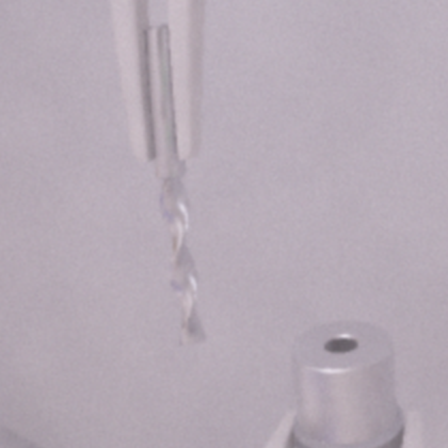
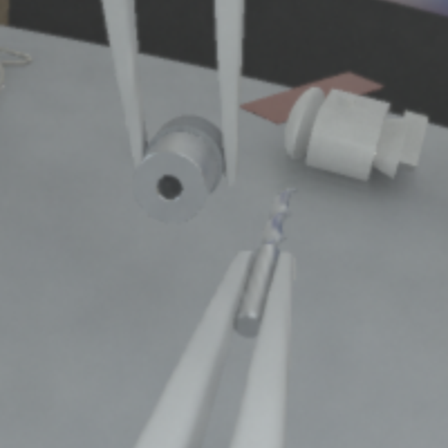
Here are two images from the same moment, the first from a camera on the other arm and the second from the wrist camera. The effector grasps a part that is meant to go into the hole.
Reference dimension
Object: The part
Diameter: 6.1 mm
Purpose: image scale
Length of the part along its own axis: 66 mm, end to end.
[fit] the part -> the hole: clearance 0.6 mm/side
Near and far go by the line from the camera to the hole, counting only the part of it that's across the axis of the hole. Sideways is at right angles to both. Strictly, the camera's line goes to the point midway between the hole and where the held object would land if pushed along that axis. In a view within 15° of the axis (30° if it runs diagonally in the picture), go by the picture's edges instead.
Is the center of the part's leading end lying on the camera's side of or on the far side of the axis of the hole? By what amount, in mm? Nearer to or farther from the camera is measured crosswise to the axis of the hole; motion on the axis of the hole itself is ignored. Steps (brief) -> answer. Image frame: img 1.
Img 1: leading end at [192, 341], hole at [341, 343]
Img 2: leading end at [286, 193], hole at [169, 188]
Let g be the gap along the axis, d the offset away from img 1's camera, and s the offset to the right in img 1
s ≈ -31.0 mm
In img 1 it looks 3.6 mm out along the axis: 0.88 g + 0.47 d + 0.06 s = 3.6
In img 2 it looks 28.2 mm across the axis (right is positive): 0.78 d - 0.63 s = 28.2
Solving: g = 0.3 mm, d = 11.1 mm
Answer: Far side, 11.1 mm
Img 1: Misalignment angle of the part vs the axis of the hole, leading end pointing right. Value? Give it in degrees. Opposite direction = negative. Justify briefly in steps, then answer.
Leading end at [192, 341]
50 mm back along its center line: [165, 109]
If it were straight, that would be at [155, 110]
The difference has a component of 10.3 px right
At about 5.2 px/mm, that's 10.3 / 5.2 = 2.0 mm
Its rear end leans asin(2.0 / 50) = 2° that way, so its leading end points left
Answer: -2
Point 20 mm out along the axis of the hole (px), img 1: [333, 252]
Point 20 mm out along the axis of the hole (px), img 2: [151, 217]
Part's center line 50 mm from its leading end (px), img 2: [260, 284]
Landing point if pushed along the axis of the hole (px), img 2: [286, 193]
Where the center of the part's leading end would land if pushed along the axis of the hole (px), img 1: [193, 343]
